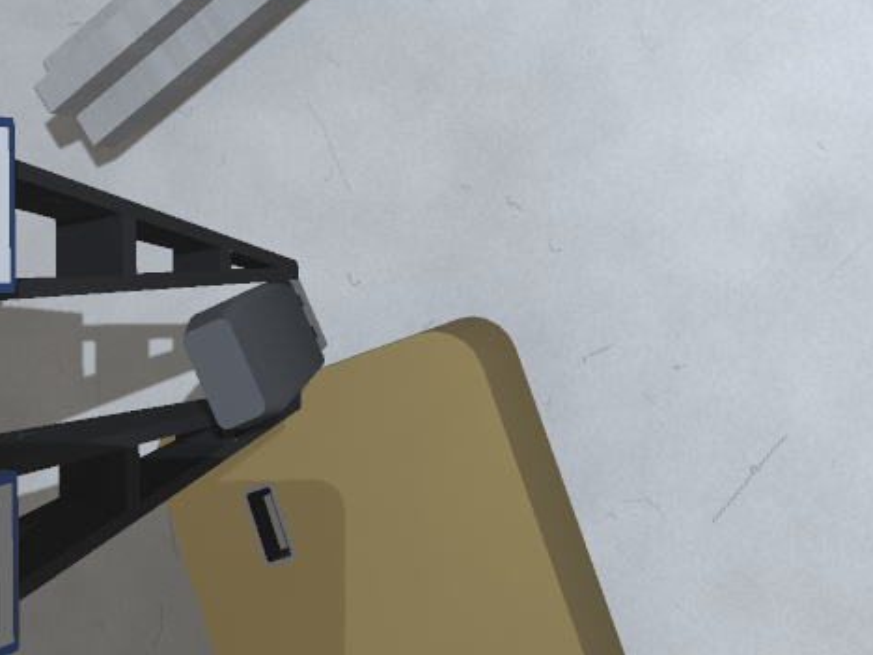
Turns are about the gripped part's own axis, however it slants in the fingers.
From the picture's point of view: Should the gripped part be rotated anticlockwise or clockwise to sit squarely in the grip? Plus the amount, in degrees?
Clockwise, 22°

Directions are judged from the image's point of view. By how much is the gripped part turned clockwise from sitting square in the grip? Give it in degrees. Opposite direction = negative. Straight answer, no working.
-22
